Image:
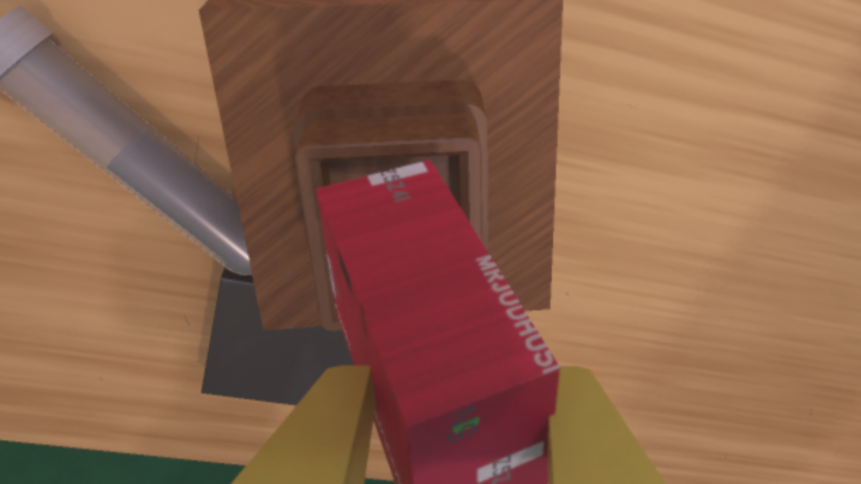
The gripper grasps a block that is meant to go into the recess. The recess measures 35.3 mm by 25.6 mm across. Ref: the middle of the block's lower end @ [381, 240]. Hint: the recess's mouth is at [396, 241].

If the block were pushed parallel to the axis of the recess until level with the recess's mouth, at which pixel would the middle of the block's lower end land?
[384, 190]

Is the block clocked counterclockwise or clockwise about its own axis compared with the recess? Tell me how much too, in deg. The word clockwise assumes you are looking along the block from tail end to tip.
1 degree counterclockwise

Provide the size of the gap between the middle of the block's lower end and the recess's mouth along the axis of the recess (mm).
15.8

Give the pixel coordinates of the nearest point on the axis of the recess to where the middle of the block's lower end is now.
[394, 294]

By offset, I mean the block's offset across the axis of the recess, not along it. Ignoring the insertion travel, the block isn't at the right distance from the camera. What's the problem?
It's too close to the camera.

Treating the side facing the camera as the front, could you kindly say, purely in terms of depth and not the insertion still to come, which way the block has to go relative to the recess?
Toward the back

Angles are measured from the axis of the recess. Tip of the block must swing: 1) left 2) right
2

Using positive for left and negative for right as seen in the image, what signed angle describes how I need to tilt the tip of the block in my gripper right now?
-19°

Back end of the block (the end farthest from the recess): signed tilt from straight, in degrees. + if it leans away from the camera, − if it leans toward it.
5°

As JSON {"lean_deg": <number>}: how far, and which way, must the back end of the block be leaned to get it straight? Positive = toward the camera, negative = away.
{"lean_deg": 5}

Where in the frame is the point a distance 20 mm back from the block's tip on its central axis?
[421, 327]

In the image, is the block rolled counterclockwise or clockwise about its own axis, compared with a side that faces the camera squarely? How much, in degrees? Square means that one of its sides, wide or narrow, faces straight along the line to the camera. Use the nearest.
13 degrees clockwise

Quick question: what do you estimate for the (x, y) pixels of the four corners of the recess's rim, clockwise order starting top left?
[319, 166], [459, 158], [464, 307], [339, 316]
